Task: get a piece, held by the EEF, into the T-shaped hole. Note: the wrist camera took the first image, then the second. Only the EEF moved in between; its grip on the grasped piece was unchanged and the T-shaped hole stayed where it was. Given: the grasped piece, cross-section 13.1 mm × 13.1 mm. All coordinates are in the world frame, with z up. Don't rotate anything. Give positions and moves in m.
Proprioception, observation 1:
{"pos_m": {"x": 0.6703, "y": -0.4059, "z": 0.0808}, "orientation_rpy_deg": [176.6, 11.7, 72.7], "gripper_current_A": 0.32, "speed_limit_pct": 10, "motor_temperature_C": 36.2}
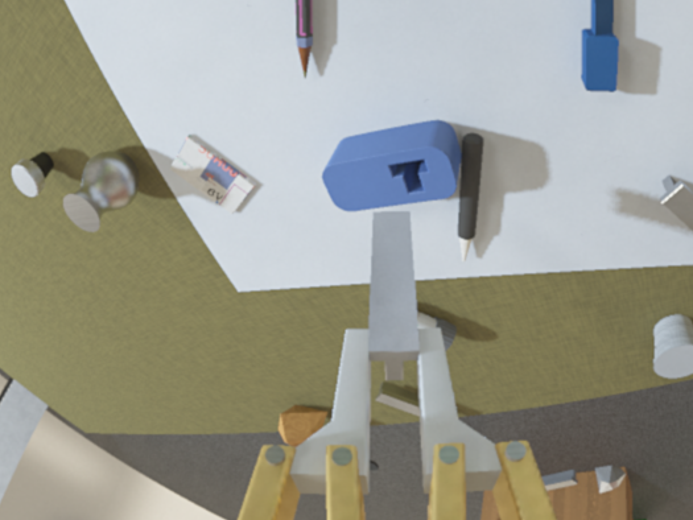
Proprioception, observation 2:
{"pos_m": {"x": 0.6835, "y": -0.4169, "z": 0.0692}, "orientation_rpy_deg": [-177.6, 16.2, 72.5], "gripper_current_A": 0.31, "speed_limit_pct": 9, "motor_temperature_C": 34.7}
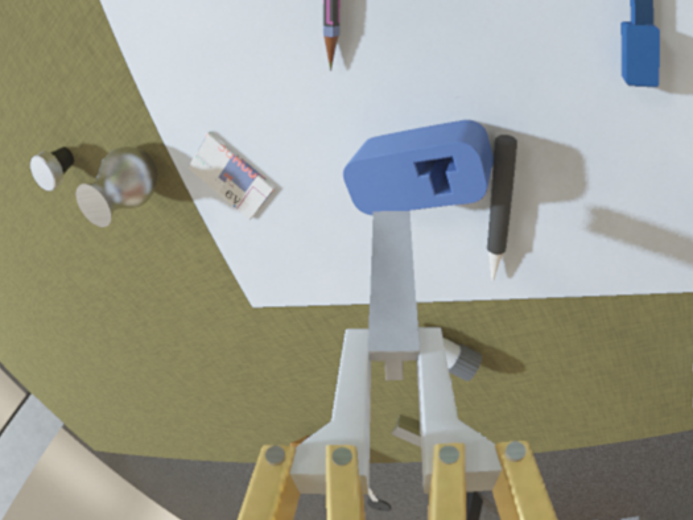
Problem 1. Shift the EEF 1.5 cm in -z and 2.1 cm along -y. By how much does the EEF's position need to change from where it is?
{"x": 0.0000, "y": -0.0210, "z": -0.0150}
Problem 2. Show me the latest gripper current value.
0.31 A
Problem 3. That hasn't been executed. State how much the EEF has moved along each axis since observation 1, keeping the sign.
{"x": 0.0132, "y": -0.0110, "z": -0.0116}
